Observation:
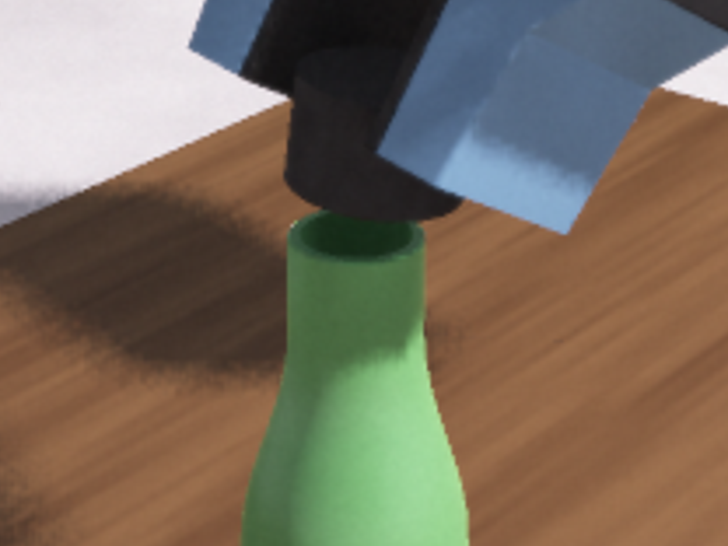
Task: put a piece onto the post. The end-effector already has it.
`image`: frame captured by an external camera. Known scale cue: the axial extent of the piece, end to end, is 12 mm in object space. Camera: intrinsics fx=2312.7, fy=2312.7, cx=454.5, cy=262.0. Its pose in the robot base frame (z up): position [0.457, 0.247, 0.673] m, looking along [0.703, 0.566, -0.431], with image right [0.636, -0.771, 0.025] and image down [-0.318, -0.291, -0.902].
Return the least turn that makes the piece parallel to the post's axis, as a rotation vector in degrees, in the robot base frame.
[-4, -6, 0]

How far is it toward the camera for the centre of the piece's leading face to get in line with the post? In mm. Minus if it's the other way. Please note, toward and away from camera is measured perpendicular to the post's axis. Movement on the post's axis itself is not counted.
-2

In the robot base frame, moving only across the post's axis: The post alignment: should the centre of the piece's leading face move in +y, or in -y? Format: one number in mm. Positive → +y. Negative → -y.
3

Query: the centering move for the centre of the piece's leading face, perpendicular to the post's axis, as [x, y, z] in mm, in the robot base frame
[0.6, 2.9, 0.0]

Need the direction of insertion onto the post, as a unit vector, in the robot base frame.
[0.00, 0.00, -1.00]

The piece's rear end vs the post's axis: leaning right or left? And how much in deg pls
Right, 6 degrees

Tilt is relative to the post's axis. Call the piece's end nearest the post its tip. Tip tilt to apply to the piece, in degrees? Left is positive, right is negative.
-6°

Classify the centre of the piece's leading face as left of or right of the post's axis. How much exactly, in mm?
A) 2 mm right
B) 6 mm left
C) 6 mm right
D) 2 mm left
A
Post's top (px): [356, 233]
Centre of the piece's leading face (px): [374, 187]
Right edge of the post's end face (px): [426, 234]
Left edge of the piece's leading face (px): [283, 176]
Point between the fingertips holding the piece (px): [372, 139]
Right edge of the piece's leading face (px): [464, 197]
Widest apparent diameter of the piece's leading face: 182 px
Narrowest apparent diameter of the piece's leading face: 68 px
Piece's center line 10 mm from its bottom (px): [386, 96]
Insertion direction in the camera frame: [-0.02, 0.90, 0.43]
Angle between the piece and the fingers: 24 degrees
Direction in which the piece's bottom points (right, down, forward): [-0.13, 0.91, 0.40]
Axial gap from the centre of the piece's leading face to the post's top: 6 mm
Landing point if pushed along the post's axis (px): [373, 243]
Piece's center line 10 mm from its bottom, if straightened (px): [375, 96]
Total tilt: 7 degrees
